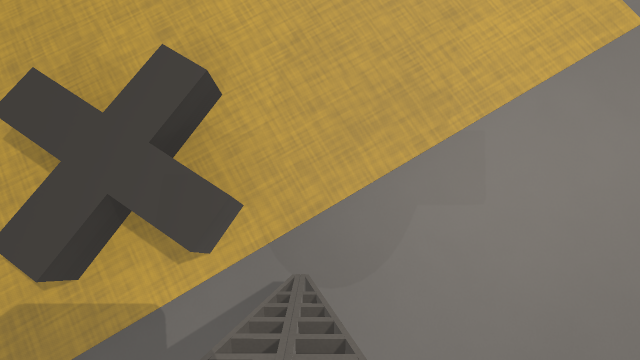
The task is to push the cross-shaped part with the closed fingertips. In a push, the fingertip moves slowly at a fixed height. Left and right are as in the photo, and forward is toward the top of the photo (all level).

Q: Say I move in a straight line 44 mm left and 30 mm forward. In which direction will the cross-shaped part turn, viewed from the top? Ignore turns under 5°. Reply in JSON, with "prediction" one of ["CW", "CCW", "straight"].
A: {"prediction": "straight"}
